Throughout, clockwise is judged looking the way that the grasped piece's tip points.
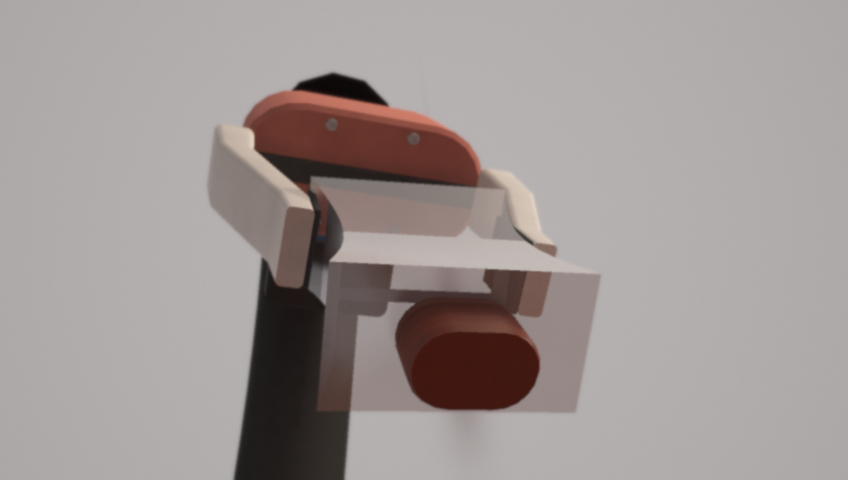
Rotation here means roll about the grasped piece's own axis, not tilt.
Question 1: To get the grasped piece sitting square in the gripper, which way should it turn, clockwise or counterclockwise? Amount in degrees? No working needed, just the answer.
Counterclockwise, 5°

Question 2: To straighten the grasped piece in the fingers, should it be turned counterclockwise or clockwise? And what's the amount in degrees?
Counterclockwise, 5°

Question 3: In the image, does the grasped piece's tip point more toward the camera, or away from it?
Toward
